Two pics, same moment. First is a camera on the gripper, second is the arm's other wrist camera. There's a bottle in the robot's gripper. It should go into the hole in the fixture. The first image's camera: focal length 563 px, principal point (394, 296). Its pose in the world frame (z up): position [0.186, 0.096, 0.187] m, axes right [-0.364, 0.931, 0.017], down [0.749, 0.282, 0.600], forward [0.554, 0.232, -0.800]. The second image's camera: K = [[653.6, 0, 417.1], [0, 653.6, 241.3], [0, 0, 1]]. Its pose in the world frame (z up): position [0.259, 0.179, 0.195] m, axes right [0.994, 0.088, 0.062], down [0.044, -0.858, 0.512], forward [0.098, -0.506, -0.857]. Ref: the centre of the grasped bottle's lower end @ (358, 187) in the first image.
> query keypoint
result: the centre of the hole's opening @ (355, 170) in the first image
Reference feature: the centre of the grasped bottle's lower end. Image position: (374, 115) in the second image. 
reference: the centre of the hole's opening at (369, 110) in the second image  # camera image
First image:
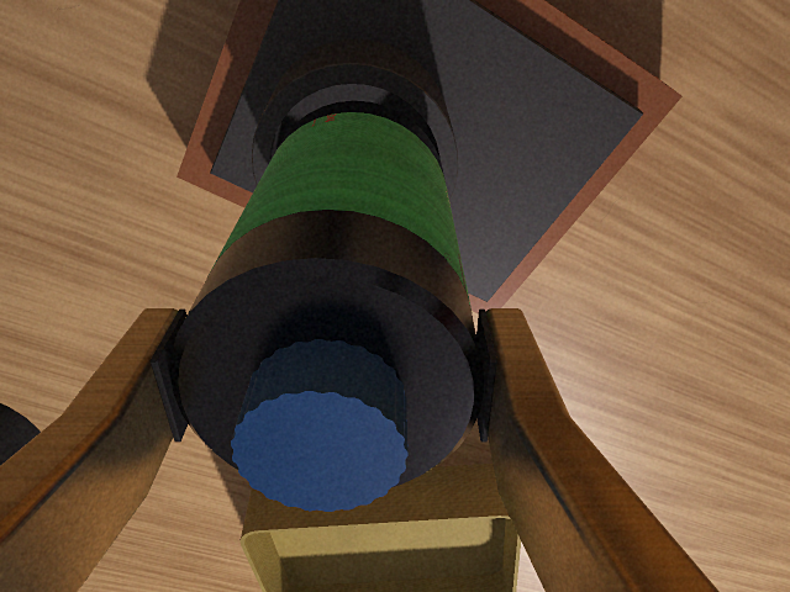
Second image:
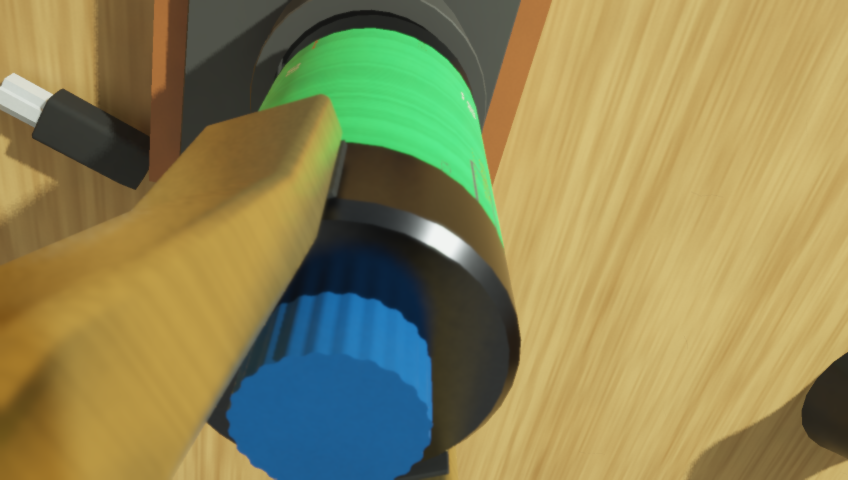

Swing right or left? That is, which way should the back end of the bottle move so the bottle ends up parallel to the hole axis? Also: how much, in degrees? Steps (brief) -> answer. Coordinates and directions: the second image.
Leading end at (374, 115)
50 mm back along its center line: (361, 206)
If it were straight, that would be at (376, 198)
The difference has a component of 14.6 px left
At about 4.82 px/mm, that's 14.6 / 4.82 = 3.0 mm
Its back end leans asin(3.0 / 50) = 3° that way, so its leading end points right
Answer: 3° right
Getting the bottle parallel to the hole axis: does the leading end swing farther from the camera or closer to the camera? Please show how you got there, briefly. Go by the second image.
Leading end at (374, 115)
50 mm back along its center line: (361, 206)
If it were straight, that would be at (376, 198)
The difference has a component of 8.0 px farther from the camera
At about 4.28 px/mm, that's 8.0 / 4.28 = 1.9 mm
Its back end leans asin(1.9 / 50) = 2° that way, so its leading end points closer to the camera
Answer: Farther
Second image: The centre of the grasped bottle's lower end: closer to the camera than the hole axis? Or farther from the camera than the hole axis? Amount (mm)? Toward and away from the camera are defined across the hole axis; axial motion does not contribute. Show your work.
The second image: leading end at (374, 115), hole at (369, 110)
The first image: leading end at (358, 187), hole at (355, 170)
Let g be the gap along the axis, d the offset away from the second image's camera, and s the offset to the right in the second image
s ≈ 1.5 mm
In the second image it looks 1.2 mm out along the axis: 0.33 g + 0.94 d - 0.01 s = 1.2
In the first image it looks 4.9 mm out along the axis: 0.41 g - 0.17 d + 0.89 s = 4.9
Solving: g = 8.1 mm, d = -1.5 mm
Answer: 1.5 mm closer
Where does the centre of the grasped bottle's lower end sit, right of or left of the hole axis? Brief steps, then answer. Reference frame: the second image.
Leading end at (374, 115), hole at (369, 110)
Gap along the axis ≈ 8.1 mm
Pushed straight in, it lands at (374, 105)
Its miss has a component of 5.2 px right
Scale that way ≈ 3.53 px/mm
Offset = 5.2 / 3.53 = 1.5 mm
Answer: Right
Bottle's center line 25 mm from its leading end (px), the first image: (353, 221)
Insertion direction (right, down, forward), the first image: [-0.02, -0.60, 0.80]
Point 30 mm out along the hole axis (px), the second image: (369, 152)
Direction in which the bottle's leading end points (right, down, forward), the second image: [0.00, -0.54, 0.84]
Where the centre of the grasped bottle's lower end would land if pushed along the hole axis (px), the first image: (359, 176)
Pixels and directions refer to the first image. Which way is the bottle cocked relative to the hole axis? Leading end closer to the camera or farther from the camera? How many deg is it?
4° farther
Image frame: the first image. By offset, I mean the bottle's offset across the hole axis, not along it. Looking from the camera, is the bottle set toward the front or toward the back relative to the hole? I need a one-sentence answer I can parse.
It is set toward the back.
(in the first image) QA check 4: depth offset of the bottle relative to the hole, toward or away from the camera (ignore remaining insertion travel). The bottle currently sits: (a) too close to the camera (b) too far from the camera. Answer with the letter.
b
